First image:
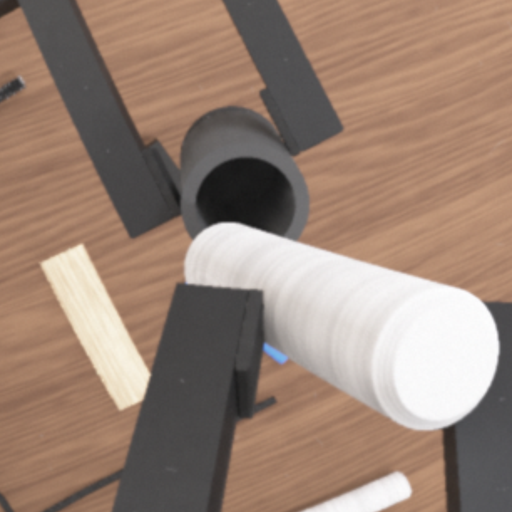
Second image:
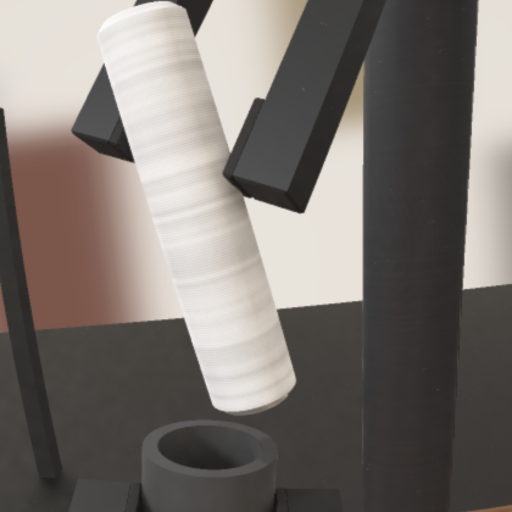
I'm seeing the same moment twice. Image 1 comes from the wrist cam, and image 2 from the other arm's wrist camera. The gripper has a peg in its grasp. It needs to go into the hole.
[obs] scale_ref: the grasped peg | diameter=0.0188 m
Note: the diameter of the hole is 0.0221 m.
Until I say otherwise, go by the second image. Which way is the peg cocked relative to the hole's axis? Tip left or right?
right

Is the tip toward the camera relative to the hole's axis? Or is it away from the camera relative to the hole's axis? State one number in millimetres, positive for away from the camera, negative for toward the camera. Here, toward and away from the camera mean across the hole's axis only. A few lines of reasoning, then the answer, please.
The second image: tip at (256, 398), hole at (210, 445)
The first image: tip at (224, 265), hole at (245, 205)
Let g be the gap along the axis, d the offset away from the second image's camera, and s the offset to the right in the second image
s ≈ 9.3 mm
In the second image it looks 10.6 mm out along the axis: 0.91 g + 0.42 d - 0.02 s = 10.6
In the first image it looks 11.1 mm out along the axis: 0.29 g + 0.94 d + 0.17 s = 11.1
Solving: g = 8.4 mm, d = 7.5 mm
Final answer: 7.5

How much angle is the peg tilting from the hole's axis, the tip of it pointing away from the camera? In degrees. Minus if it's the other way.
3
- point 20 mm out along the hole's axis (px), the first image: (253, 234)
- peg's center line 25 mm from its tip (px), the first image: (268, 286)
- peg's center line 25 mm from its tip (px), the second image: (223, 290)
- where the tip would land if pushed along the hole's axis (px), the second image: (254, 433)
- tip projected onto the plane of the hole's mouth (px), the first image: (222, 252)

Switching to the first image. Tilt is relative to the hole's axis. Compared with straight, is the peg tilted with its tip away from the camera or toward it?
It's tilted with its tip away from the camera.

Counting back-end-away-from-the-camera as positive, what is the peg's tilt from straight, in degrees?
-8 degrees

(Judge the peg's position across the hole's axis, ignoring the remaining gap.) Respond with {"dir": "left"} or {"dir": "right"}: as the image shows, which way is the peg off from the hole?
{"dir": "left"}

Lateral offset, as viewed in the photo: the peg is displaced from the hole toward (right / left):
Left

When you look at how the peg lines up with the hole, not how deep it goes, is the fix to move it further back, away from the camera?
No

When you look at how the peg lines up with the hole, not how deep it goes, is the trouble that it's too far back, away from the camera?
Yes
